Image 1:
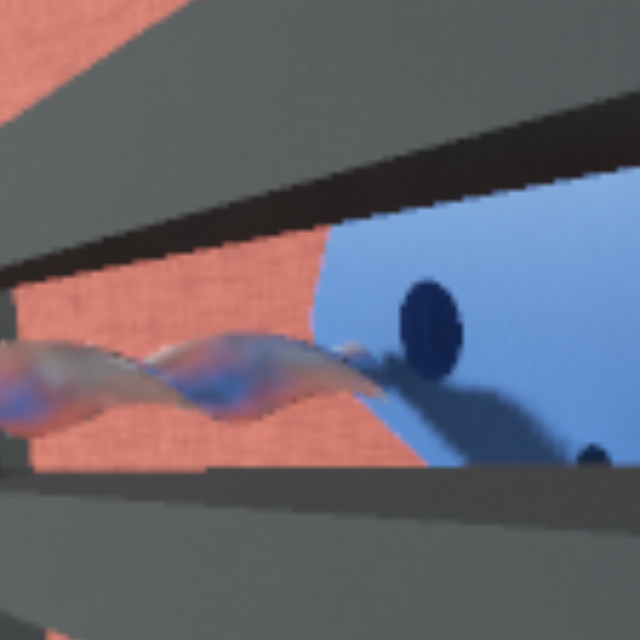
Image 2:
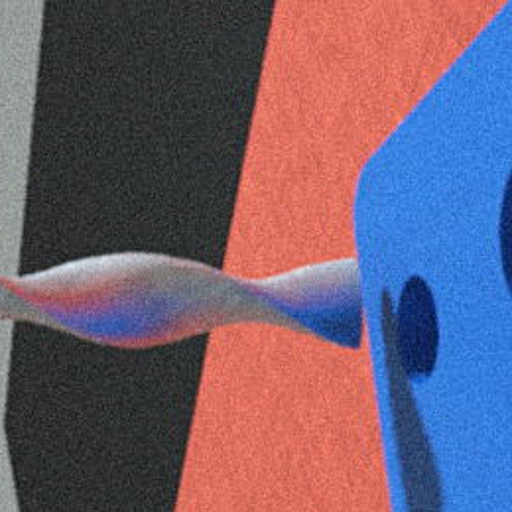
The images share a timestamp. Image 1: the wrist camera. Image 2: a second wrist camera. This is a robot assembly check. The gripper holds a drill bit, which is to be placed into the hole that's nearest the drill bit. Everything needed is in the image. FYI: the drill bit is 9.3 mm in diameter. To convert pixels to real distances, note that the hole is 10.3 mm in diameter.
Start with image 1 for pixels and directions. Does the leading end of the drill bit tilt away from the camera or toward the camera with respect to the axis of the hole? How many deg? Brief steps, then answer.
Leading end at (367, 371)
30 mm back along its center line: (123, 384)
If it were straight, that would be at (126, 398)
The difference has a component of 2.3 px away from the camera
At about 5.01 px/mm, that's 2.3 / 5.01 = 0.5 mm
Its rear end leans asin(0.5 / 30) = 1° that way, so its leading end points toward the camera
Answer: 1 degree toward

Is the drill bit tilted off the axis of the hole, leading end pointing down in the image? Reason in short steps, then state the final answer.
Leading end at (367, 371)
30 mm back along its center line: (123, 384)
If it were straight, that would be at (126, 398)
The difference has a component of 14.5 px up in the image
At about 10.41 px/mm, that's 14.5 / 10.41 = 1.4 mm
Its rear end leans asin(1.4 / 30) = 3° that way, so its leading end points down in the image
Answer: yes

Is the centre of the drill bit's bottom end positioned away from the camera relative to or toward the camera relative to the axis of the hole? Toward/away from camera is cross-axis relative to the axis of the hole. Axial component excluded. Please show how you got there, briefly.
Image 1: leading end at (367, 371), hole at (430, 330)
Image 2: leading end at (355, 304), hole at (416, 330)
Let g be the gap along the axis, d the offset away from image 1's camera, and s the offset downward in image 1
s ≈ 3.5 mm
In image 1 it looks 7.2 mm out along the axis: 0.77 g + 0.64 d - 0.01 s = 7.2
In image 2 it looks -2.7 mm across the axis (down is positive): -0.67 d + 0.74 s = -2.7
Solving: g = 2.8 mm, d = 7.9 mm
Answer: away
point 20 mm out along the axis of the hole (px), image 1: (275, 346)
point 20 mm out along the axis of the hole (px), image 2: (200, 336)
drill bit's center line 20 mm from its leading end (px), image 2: (150, 300)
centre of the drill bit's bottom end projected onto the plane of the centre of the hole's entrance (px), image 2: (383, 303)
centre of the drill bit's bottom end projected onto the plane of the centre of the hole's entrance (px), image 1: (387, 369)
